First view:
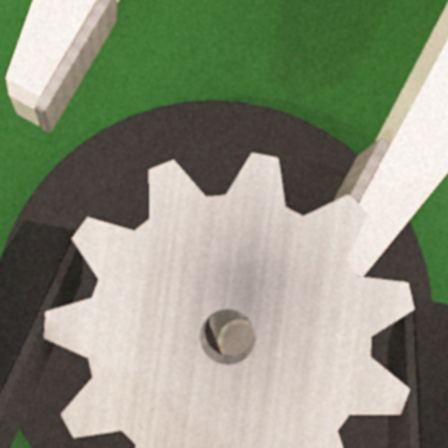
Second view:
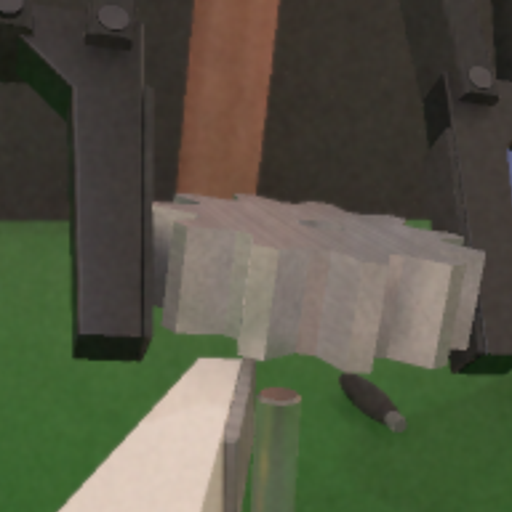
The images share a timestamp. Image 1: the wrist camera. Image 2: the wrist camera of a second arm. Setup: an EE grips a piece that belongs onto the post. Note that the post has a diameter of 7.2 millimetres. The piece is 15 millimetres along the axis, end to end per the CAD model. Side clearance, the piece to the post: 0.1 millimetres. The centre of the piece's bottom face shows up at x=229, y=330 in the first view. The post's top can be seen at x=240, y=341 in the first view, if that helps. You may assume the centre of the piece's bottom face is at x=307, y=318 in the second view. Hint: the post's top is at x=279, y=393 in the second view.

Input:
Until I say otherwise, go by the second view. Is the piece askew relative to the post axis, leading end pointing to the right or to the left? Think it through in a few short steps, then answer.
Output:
Leading end at x=307, y=318
10 mm back along its center line: x=316, y=255
If it were straight, that would be at x=311, y=254
The difference has a component of 5.5 px to the right
At about 6.65 px/mm, that's 5.5 / 6.65 = 0.8 mm
Its rear end leans asin(0.8 / 10) = 5° that way, so its leading end points to the left
Answer: Left
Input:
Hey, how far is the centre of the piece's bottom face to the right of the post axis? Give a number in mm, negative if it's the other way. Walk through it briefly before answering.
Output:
Leading end at x=307, y=318, post at x=279, y=393
Gap along the axis ≈ 13.1 mm
Pushed straight on, it lands at x=301, y=398
Its miss has a component of 22.8 px to the right
Scale that way ≈ 6.36 px/mm
Offset = 22.8 / 6.36 = 3.6 mm
Answer: 3.6
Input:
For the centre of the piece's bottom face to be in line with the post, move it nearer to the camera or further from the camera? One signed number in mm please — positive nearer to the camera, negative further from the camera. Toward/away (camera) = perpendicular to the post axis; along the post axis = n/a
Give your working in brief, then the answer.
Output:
Leading end at x=307, y=318, post at x=279, y=393
Gap along the axis ≈ 13.1 mm
Pushed straight on, it lands at x=301, y=398
Its miss has a component of 3.2 px nearer to the camera
Scale that way ≈ 2.15 px/mm
Offset = 3.2 / 2.15 = 1.5 mm
Answer: -1.5
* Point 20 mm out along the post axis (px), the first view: x=249, y=356
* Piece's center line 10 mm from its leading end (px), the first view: x=228, y=334
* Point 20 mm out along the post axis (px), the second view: x=286, y=270
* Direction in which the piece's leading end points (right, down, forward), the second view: [-0.16, 0.96, 0.25]
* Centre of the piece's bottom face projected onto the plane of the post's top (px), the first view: x=225, y=323
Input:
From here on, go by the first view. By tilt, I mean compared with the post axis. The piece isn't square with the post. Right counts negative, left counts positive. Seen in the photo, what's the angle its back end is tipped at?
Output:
4°
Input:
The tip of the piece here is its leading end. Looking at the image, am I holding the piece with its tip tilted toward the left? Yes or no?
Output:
No
